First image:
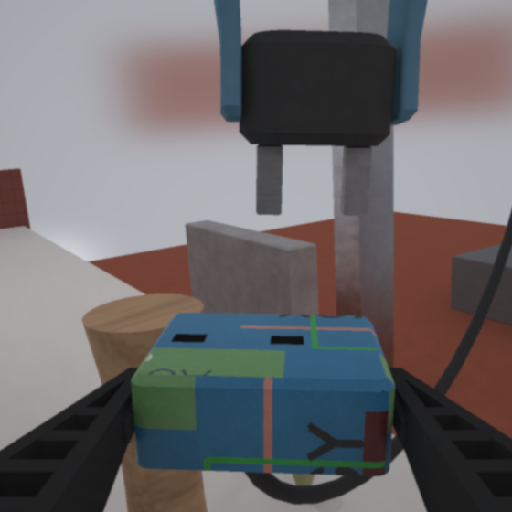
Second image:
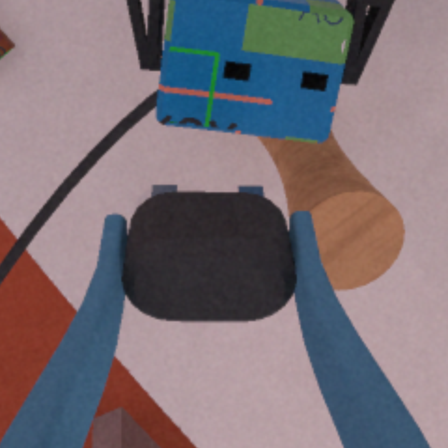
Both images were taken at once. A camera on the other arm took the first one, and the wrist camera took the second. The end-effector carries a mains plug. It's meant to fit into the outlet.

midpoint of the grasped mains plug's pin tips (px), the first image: x=311, y=214
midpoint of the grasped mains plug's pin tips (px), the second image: x=207, y=191
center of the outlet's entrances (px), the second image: x=276, y=76
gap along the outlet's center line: 24.3 mm
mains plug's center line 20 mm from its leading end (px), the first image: x=314, y=133
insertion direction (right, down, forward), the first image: [0.00, 0.97, 0.25]
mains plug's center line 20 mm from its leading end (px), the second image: x=208, y=232
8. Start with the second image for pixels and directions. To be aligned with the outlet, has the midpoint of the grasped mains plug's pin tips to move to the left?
no
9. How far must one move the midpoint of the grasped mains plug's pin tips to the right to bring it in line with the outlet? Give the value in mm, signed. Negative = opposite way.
+23.9
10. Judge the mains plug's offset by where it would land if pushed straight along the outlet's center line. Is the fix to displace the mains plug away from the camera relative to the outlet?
No
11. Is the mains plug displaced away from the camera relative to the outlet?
Yes
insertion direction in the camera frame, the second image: [-0.02, -0.47, 0.88]
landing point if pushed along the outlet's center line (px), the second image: x=205, y=151
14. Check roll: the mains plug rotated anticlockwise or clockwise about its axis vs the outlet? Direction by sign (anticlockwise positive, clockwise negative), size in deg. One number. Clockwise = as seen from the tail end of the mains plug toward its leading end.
+7
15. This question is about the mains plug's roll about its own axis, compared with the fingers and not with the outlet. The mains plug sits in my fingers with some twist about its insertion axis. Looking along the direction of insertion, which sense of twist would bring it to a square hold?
Counterclockwise
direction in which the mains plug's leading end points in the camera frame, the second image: [0.00, -0.48, 0.88]
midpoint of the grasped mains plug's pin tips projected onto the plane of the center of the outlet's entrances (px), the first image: x=309, y=305
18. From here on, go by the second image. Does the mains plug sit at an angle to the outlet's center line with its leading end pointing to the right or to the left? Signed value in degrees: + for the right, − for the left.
+1
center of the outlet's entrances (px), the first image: x=238, y=339
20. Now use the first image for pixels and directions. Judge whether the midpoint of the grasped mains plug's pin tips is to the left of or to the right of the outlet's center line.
right
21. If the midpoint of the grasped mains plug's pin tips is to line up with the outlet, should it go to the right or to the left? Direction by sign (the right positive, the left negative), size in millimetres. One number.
-17.4
